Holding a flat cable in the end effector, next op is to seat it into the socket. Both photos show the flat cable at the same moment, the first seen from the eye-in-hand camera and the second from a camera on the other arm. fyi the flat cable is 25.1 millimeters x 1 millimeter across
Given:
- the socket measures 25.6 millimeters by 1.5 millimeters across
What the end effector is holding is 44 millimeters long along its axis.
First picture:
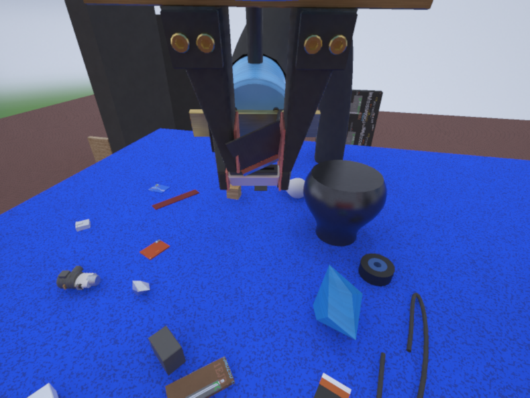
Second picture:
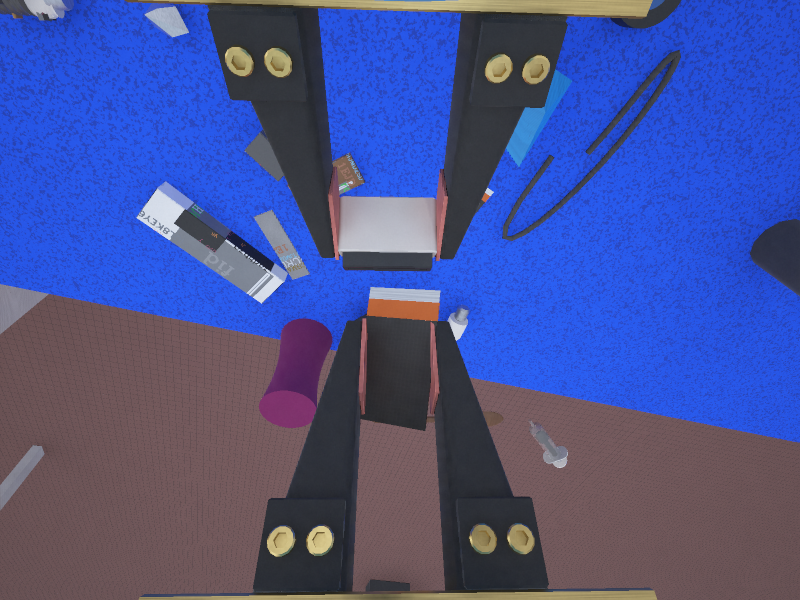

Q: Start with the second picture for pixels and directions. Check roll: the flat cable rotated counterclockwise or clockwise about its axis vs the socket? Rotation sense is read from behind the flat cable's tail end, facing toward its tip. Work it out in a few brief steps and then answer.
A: Across its tip, its midline runs from [371, 287] to [440, 290]
Matched to the socket, that would run from [367, 284] to [441, 293]
So it's rolled about 23° counterclockwise
Answer: counterclockwise

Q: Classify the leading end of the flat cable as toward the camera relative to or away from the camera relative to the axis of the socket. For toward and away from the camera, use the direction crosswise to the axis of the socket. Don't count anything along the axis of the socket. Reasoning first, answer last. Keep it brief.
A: The second picture: tip at [404, 289], socket at [387, 269]
The first picture: tip at [263, 166], socket at [253, 168]
Let g be the gap along the axis, d the offset away from the second picture's camera, and s the offset to the right in the second picture
s ≈ 5.8 mm
In the second picture it looks 6.6 mm out along the axis: 0.97 g + 0.24 d - 0.01 s = 6.6
In the first picture it looks 0.6 mm out along the axis: 0.34 g - 0.94 d - 0.04 s = 0.6
Solving: g = 6.5 mm, d = 1.5 mm
Answer: away

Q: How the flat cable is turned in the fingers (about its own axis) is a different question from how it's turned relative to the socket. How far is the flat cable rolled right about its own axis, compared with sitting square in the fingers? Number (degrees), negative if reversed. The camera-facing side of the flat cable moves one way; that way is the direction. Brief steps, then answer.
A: Across its tip, its midline runs from [371, 287] to [440, 290]
Square in the fingers, that would run from [367, 284] to [441, 293]
So it's rolled about 23° left
Answer: -23

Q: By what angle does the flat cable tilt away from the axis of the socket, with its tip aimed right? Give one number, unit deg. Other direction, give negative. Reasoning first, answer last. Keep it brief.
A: Tip at [404, 289]
30 mm back along its center line: [393, 379]
If it were straight, that would be at [404, 380]
The difference has a component of 11.3 px left
At about 3.09 px/mm, that's 11.3 / 3.09 = 3.7 mm
Its tail end leans asin(3.7 / 30) = 7° that way, so its tip points right
Answer: +7
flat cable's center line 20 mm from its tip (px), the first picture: [259, 153]
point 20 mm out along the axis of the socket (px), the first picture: [252, 155]
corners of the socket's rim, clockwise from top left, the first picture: [232, 167], [274, 167], [274, 169], [232, 169]
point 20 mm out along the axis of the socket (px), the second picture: [387, 328]
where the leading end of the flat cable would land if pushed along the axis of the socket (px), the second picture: [404, 270]
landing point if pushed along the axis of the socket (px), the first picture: [263, 170]
